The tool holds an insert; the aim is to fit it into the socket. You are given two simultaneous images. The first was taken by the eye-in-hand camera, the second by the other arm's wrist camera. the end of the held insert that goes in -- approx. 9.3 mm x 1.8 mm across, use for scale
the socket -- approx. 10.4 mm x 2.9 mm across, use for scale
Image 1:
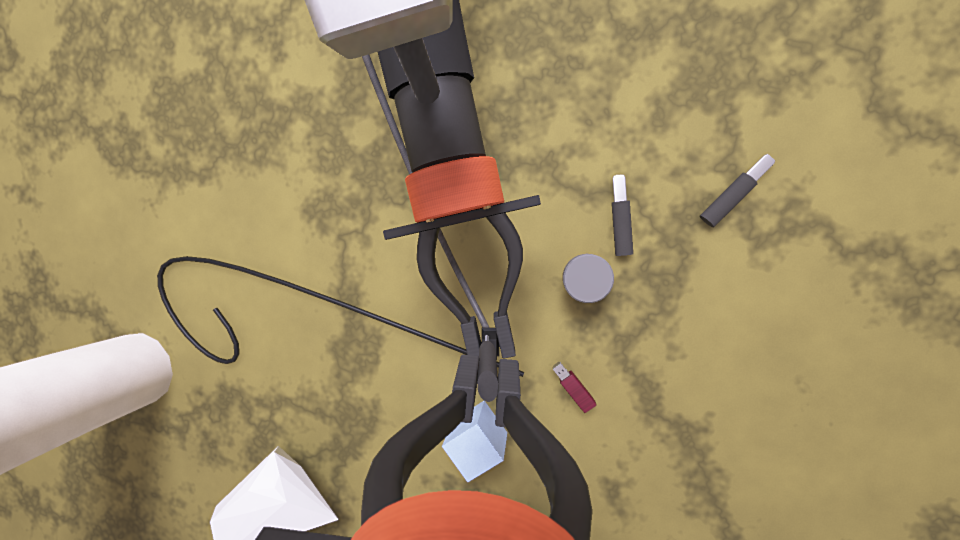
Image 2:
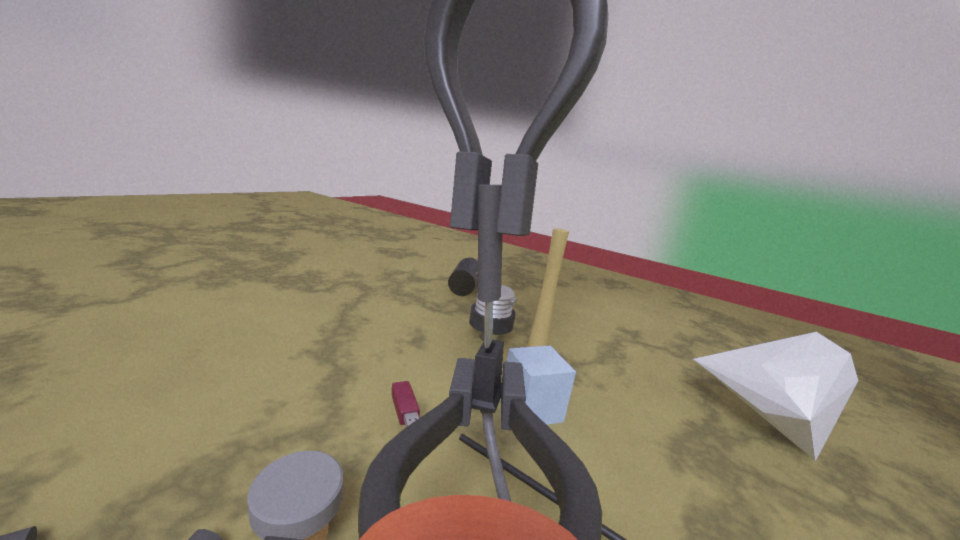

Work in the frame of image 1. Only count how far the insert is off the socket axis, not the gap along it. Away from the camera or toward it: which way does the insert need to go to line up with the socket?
away
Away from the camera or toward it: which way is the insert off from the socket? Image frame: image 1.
toward
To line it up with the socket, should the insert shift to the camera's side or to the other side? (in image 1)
the other side
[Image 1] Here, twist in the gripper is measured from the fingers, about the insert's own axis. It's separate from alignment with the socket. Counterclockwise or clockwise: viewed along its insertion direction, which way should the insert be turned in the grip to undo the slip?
It should be turned clockwise in the grip.
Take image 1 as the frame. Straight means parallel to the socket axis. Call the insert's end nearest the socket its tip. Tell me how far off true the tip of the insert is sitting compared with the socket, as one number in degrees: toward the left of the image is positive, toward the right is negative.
2.5°
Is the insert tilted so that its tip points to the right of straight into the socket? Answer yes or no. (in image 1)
no
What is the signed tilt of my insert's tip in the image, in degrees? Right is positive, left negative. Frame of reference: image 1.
-2.5°
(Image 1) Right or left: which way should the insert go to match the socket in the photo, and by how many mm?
Right, 2 mm
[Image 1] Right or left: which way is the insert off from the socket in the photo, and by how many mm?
Left, 2 mm
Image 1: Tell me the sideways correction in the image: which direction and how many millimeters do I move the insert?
Right, 2 mm
